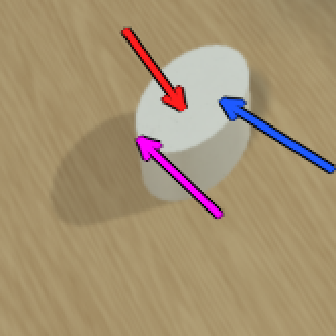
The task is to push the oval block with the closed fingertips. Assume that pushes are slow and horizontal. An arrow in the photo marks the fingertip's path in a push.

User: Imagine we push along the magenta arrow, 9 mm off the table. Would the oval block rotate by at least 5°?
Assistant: Yes.
